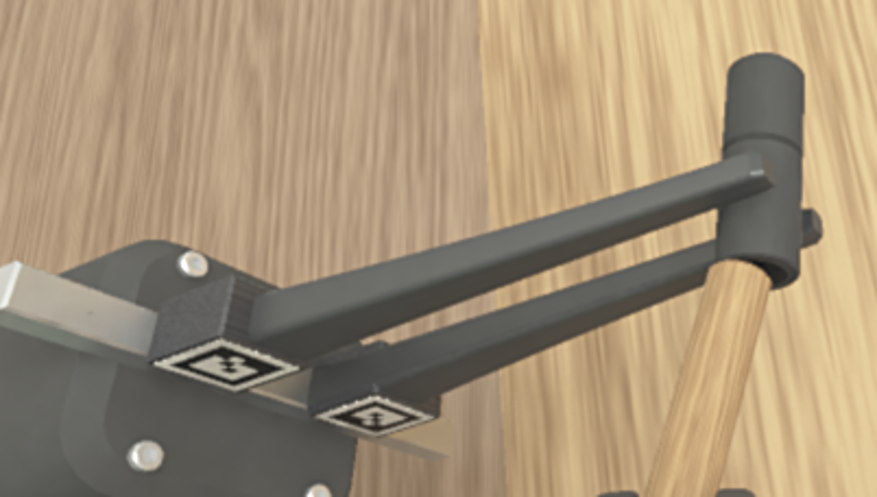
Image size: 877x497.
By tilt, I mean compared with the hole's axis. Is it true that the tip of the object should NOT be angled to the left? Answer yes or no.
no

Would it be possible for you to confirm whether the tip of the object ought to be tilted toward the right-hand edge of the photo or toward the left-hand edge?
It ought to be tilted toward the left-hand edge.

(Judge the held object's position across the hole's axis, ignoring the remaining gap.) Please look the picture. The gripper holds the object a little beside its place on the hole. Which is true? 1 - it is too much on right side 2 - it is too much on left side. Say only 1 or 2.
2

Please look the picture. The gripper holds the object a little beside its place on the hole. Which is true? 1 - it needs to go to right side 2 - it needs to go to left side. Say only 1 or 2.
1

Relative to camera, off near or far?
Near

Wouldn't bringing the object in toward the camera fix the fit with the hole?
No
